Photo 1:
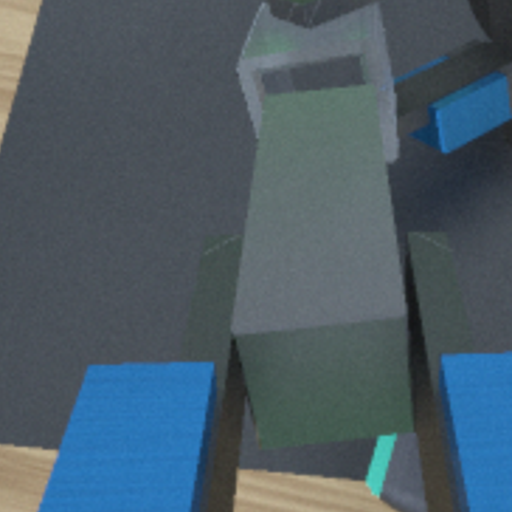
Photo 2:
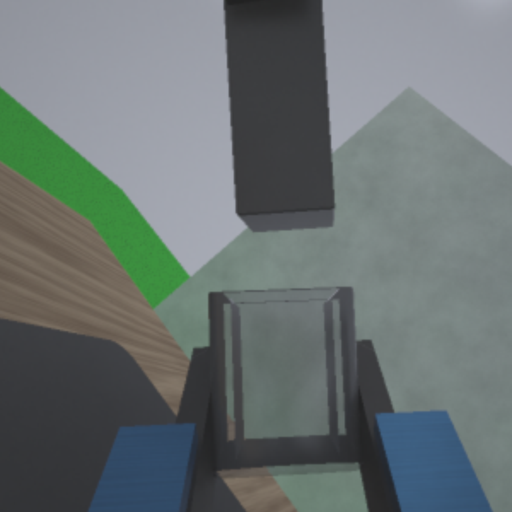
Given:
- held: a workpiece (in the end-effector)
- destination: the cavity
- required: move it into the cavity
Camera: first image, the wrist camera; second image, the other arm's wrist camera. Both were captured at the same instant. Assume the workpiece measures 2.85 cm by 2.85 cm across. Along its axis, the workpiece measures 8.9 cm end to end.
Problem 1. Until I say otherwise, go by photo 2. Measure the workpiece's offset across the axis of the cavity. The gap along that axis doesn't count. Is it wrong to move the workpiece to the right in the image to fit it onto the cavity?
Yes

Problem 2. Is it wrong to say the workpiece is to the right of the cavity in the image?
No

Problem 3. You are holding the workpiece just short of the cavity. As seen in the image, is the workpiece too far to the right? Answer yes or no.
Yes

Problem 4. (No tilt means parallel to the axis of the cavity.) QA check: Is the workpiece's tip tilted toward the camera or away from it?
The tip is tilted 3° away from the camera.

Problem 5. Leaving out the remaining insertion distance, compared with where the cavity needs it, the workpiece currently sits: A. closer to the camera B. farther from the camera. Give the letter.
A

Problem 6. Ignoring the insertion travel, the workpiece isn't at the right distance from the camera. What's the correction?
Move it farther from the camera.

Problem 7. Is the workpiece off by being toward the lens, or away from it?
Toward the lens, 4 mm.
